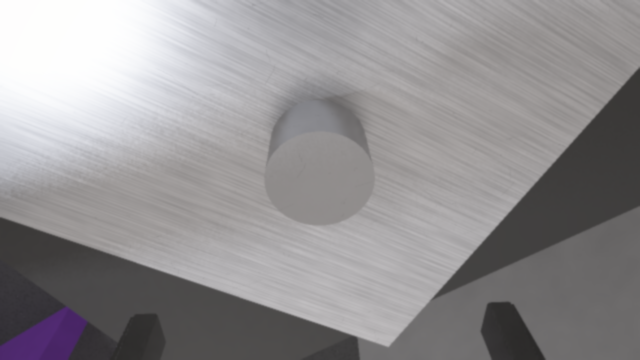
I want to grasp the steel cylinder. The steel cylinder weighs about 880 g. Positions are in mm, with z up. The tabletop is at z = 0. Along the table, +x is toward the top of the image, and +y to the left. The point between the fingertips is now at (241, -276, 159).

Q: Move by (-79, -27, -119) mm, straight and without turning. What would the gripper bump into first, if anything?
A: Nothing

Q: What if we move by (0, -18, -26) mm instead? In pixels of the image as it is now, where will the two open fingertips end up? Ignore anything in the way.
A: (241, 262) and (512, 253)

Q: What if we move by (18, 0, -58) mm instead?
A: (197, 166) and (440, 158)
